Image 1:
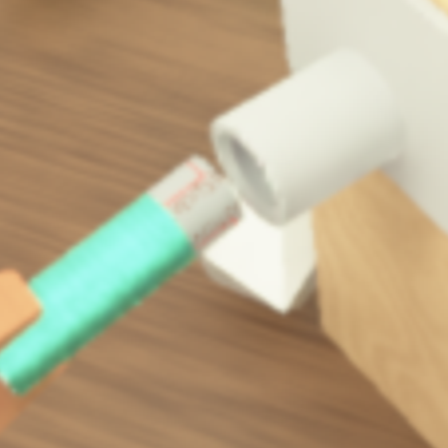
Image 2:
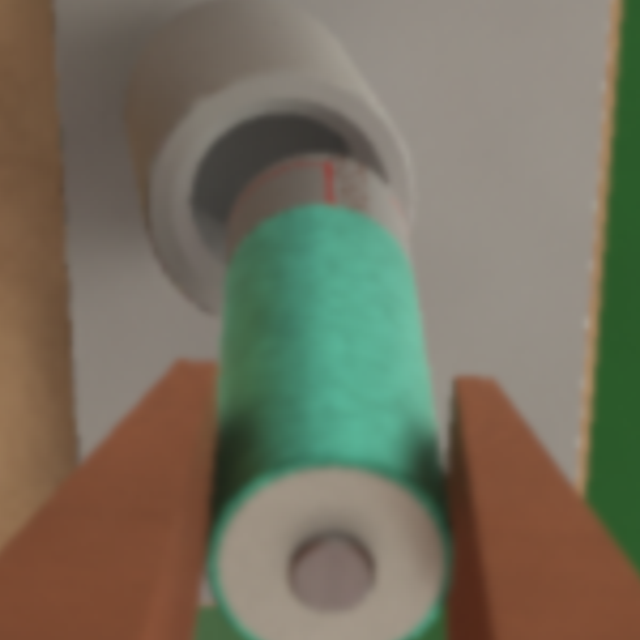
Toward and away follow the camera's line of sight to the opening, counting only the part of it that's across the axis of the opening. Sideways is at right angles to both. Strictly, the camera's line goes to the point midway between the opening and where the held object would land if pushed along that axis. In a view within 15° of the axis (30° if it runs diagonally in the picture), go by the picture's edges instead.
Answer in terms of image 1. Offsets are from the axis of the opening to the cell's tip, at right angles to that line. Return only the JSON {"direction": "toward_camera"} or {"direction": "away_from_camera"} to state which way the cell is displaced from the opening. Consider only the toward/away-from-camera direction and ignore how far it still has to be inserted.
{"direction": "toward_camera"}

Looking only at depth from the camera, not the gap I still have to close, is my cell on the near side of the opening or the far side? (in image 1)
It's on the near side.

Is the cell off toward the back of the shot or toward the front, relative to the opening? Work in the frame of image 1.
Toward the front

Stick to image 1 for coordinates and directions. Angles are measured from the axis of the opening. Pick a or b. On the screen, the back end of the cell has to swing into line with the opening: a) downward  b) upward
b

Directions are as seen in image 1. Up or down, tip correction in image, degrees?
Down 7°

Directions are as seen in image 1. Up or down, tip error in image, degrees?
Up 7°

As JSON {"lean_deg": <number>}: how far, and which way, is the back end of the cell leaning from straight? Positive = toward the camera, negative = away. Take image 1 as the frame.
{"lean_deg": -4}

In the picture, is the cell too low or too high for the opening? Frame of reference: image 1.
It's too high in the picture.

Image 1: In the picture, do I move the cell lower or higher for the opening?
Move it lower in the picture.
